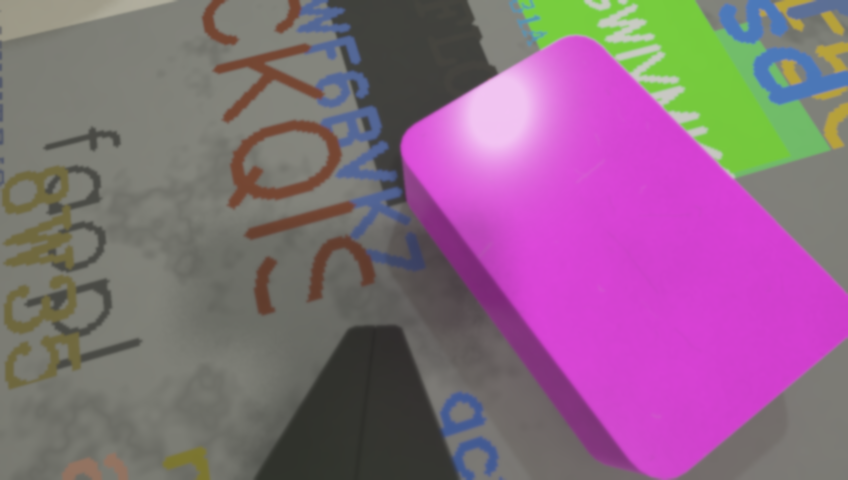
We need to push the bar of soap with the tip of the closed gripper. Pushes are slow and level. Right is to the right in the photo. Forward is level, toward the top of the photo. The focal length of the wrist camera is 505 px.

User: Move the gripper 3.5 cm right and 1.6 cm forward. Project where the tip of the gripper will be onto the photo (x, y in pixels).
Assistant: [551, 253]

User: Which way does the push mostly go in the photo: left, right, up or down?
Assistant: right

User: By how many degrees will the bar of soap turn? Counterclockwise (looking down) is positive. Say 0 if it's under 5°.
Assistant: 0
